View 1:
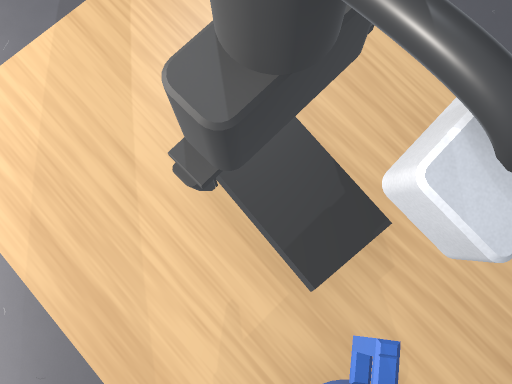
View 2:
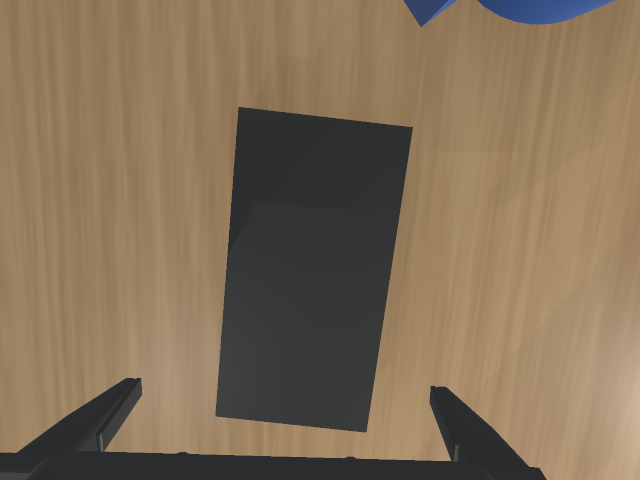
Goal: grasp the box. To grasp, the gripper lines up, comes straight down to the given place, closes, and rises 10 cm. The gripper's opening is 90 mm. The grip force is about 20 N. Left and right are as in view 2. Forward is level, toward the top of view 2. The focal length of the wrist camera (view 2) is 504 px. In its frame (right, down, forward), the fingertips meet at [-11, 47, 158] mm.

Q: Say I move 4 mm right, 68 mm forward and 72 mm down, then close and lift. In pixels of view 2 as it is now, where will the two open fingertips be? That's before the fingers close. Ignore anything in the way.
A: [200, 152] and [413, 157]

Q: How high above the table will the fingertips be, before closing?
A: 6 mm

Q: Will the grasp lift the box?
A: Yes

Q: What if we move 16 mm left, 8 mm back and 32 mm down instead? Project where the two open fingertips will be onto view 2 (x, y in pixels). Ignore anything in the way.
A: [131, 361] and [369, 368]

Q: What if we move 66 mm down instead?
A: [195, 309] and [399, 314]
